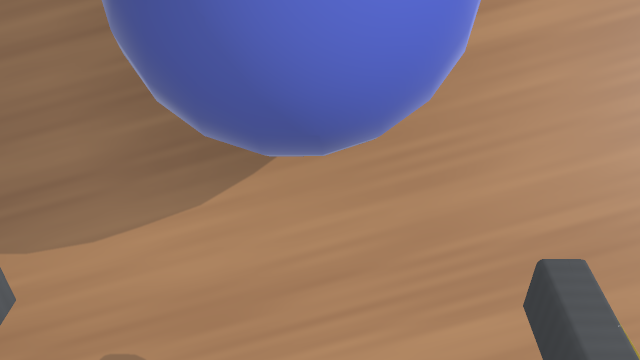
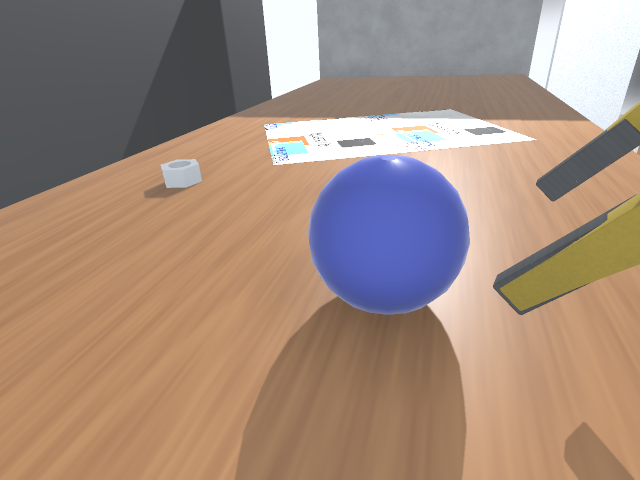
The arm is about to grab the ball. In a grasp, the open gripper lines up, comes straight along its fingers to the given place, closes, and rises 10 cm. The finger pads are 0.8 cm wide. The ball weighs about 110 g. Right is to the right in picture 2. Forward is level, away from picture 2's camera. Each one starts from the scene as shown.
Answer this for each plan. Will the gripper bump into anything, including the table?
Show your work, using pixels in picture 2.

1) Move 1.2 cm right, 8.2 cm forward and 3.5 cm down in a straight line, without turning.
Path of the gripper's tip: [530, 231] to [471, 219]
Height above the table: 5.2 cm to 1.7 cm
After 4.6 cm, a finger hits the ball at [463, 254].
Answer: Yes

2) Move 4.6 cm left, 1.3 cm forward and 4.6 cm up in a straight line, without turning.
Path of the gripper's tip: [530, 231] to [402, 99]
Height above the table: 5.2 cm to 9.7 cm
Nothing is in the way.
Answer: No

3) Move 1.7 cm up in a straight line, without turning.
Path of the gripper's tip: [530, 231] to [541, 187]
Height above the table: 5.2 cm to 6.9 cm
Nothing is in the way.
Answer: No

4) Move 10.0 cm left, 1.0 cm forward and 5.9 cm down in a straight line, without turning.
Path of the gripper's tip: [530, 231] to [275, 342]
Height above the table: 5.2 cm to -0.7 cm
After 3.6 cm, a finger hits the ball at [459, 221].
Answer: Yes

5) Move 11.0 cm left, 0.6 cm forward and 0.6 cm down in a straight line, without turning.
Path of the gripper's tip: [530, 231] to [233, 249]
Height above the table: 5.2 cm to 4.6 cm
After 3.6 cm, a finger hits the ball at [452, 191].
Answer: Yes
